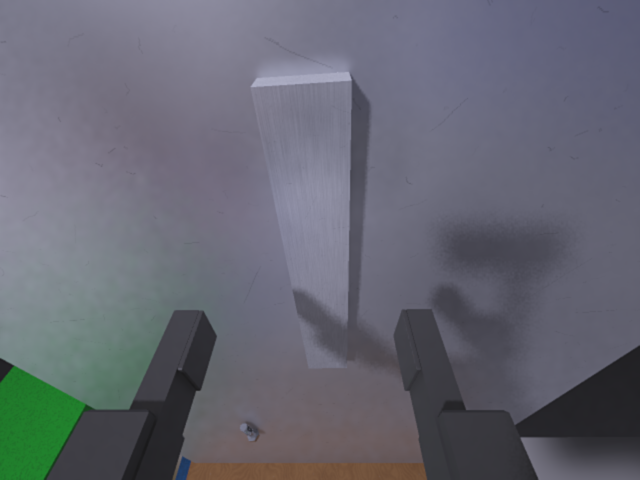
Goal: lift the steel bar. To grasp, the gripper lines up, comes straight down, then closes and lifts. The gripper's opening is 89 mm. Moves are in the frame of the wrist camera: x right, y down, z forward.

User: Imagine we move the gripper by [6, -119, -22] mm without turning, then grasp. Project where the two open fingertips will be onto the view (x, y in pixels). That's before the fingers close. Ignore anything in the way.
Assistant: [204, 45] and [427, 41]

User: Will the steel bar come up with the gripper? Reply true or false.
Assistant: false
